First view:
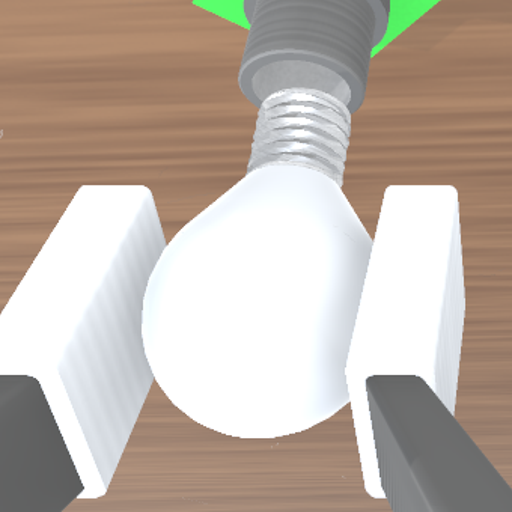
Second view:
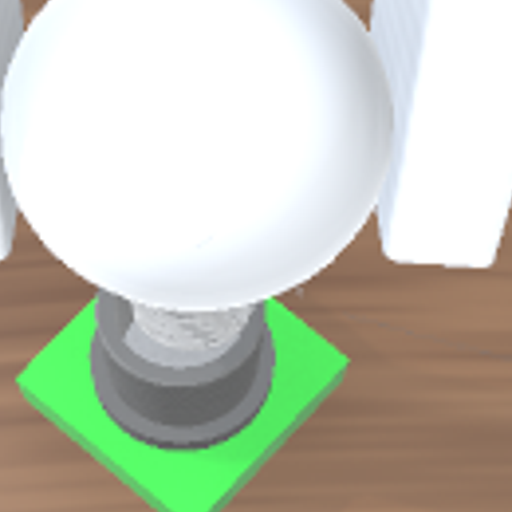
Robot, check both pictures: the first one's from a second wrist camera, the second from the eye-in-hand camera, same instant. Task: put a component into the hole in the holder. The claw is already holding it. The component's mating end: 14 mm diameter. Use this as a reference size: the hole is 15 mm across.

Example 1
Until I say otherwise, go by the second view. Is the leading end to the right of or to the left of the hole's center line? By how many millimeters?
Right, 1.2 mm
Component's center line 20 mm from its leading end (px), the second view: (194, 200)
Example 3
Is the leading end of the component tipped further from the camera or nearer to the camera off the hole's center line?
Nearer
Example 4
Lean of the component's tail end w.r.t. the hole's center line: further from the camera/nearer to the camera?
Further
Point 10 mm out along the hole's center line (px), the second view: (179, 267)
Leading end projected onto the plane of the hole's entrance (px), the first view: (310, 92)
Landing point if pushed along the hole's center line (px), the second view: (191, 311)
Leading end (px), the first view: (306, 113)
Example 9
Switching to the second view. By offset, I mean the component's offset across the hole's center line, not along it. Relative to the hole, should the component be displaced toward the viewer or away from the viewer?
Away from the viewer
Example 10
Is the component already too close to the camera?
Yes
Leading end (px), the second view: (191, 296)
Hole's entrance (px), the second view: (180, 306)
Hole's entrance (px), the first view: (301, 90)
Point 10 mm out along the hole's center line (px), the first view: (291, 144)
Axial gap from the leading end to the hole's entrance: 4.0 mm
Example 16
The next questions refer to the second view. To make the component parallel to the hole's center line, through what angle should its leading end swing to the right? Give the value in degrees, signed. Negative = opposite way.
+1.0
